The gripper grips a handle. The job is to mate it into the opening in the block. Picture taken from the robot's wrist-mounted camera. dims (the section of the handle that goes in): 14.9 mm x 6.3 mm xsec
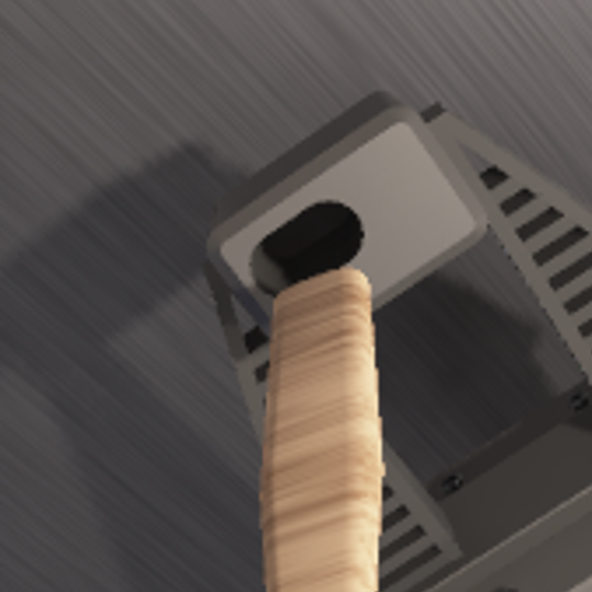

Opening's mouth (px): (306,250)
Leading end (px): (320,286)
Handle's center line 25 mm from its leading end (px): (320,358)
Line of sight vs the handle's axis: 23°
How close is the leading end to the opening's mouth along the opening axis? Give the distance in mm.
Can't tell exactly from nearly end-on: probably 0 to 21 mm. A side view would help.
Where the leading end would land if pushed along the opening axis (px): (317,266)
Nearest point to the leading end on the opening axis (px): (309,269)
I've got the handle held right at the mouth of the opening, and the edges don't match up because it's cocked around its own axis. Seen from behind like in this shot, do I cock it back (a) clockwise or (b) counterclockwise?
b
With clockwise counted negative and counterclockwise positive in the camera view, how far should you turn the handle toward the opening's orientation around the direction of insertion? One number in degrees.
+12°
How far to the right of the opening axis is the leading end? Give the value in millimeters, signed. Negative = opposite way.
1.7
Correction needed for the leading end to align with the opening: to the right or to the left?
Left
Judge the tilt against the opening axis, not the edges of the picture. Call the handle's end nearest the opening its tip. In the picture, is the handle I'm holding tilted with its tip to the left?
No
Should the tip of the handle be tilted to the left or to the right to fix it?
The tip should be tilted to the left.
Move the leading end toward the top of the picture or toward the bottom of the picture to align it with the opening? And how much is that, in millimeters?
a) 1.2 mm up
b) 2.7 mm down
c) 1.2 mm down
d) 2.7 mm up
d
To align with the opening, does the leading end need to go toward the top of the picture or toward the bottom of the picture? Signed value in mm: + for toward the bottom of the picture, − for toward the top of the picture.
-2.7
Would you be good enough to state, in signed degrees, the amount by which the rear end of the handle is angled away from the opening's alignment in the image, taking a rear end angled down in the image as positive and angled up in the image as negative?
+11°
